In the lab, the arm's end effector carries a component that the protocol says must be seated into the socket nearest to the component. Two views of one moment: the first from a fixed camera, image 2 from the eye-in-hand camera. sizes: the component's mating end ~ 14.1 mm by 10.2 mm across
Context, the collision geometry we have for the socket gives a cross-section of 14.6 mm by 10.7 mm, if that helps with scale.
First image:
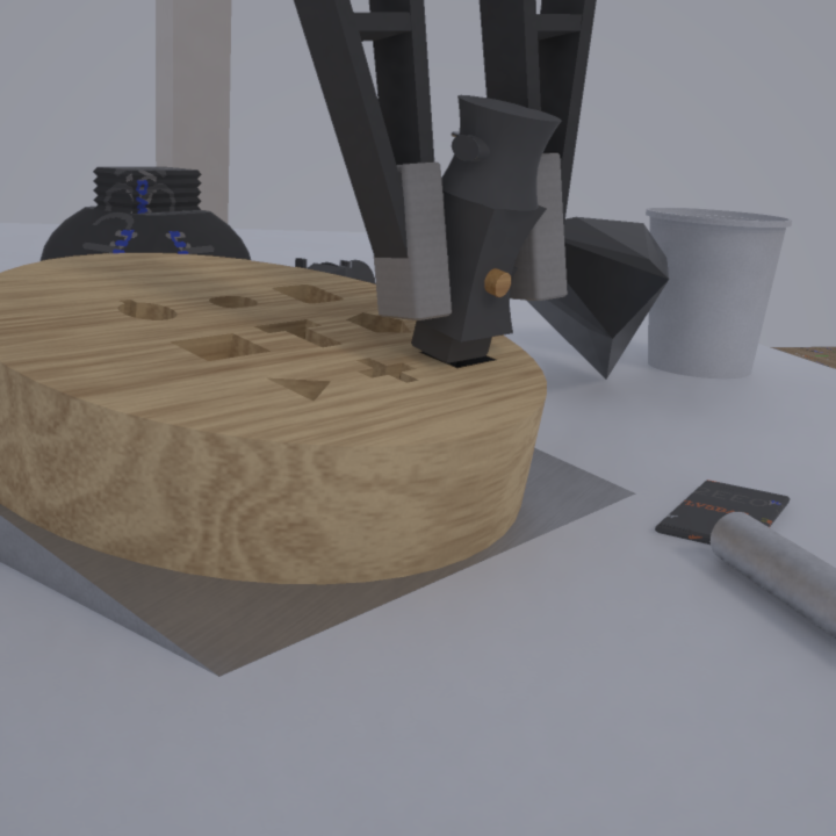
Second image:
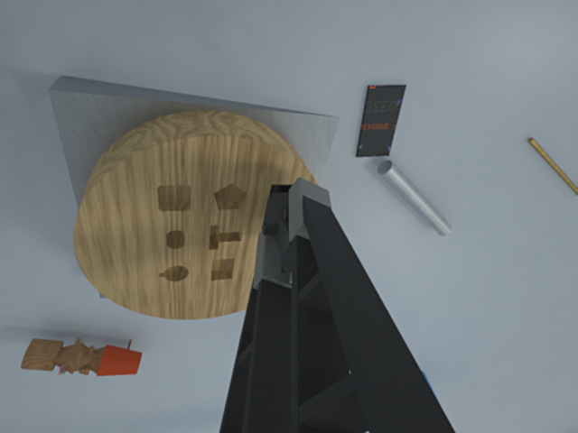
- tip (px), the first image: [449, 351]
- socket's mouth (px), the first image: [458, 356]
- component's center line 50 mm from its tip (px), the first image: [507, 115]
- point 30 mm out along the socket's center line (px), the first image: [486, 218]
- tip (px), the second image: [278, 204]
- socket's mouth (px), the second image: [279, 197]
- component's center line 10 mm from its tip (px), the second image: [285, 217]
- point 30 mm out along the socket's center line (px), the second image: [300, 241]
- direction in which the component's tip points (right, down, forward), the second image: [-0.34, -0.62, 0.71]
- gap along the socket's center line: 0.0013 m
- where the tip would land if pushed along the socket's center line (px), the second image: [277, 202]
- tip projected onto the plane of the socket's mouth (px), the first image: [448, 356]
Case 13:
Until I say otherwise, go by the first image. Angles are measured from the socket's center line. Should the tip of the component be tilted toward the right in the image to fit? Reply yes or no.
yes
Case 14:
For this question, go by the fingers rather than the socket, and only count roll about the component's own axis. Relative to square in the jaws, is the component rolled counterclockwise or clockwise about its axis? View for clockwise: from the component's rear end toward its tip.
counterclockwise
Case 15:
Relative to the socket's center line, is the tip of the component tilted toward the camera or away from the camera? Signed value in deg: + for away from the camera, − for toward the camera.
2
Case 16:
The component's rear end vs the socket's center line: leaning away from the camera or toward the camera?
toward
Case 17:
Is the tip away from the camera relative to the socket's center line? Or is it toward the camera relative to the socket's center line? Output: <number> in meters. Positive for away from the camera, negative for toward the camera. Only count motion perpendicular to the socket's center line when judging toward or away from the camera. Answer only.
-0.0021
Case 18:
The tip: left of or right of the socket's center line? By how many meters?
left, 0.0022 m
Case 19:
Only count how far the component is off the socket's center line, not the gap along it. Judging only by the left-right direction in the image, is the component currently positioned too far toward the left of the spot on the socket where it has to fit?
Yes
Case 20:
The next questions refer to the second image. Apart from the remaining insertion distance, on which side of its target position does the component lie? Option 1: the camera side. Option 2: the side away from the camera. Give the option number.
2
